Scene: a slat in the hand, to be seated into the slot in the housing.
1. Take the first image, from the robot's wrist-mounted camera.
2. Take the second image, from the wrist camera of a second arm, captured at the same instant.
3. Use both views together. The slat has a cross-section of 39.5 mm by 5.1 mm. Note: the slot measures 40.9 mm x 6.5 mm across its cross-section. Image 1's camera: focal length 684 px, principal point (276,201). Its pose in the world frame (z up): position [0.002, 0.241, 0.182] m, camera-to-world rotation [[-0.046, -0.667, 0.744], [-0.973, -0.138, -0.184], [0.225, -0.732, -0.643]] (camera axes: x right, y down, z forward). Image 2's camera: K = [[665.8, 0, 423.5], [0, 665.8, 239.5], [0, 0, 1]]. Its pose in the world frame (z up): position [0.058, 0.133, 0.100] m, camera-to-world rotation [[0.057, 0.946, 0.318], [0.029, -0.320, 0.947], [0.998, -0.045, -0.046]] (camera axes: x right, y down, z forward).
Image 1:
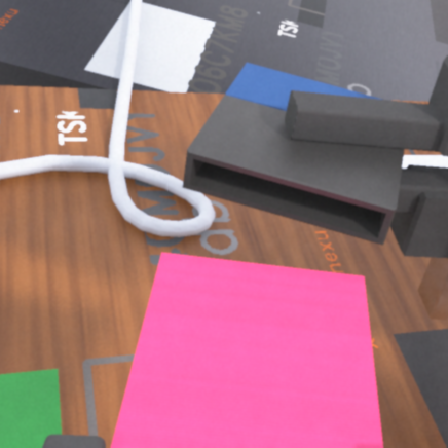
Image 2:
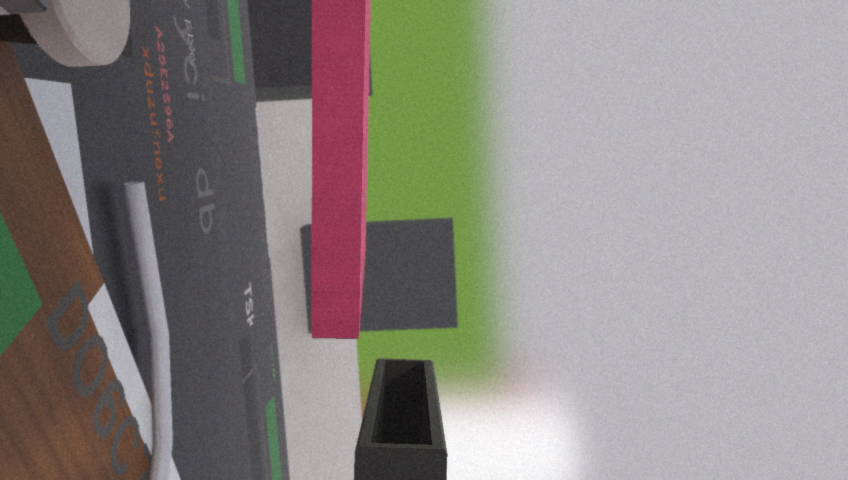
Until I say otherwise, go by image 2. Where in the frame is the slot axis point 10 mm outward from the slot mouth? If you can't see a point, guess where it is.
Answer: (406,320)
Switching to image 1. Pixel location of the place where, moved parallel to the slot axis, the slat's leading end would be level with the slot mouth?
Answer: (278,231)
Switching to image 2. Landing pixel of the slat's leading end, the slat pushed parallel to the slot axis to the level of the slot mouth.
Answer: (340,391)
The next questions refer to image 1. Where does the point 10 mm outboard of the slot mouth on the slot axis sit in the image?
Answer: (275,226)
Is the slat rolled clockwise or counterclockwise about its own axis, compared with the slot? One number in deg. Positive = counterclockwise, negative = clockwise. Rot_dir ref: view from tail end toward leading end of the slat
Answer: 3
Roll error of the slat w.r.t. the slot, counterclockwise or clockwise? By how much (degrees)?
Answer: Counterclockwise, 3°
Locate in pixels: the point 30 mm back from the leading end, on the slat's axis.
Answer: (253,397)
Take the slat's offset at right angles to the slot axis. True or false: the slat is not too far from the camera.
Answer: False
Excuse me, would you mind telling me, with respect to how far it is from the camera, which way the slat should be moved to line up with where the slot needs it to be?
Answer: Nearer the camera
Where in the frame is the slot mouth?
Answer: (285,198)
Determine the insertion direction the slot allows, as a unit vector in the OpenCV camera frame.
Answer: [0.22, -0.53, 0.82]
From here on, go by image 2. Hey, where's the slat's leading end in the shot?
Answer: (344,285)
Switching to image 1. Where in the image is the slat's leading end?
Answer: (262,273)
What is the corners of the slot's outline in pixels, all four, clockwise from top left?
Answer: (193,158), (386,213), (377,238), (189,184)
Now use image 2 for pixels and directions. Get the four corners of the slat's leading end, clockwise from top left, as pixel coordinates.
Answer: (334,249), (365,250), (358,339), (311,339)
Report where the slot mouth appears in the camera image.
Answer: (403,393)
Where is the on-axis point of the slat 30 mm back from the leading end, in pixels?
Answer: (347,57)
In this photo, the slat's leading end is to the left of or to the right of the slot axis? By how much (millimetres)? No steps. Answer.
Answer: Left, 9 mm
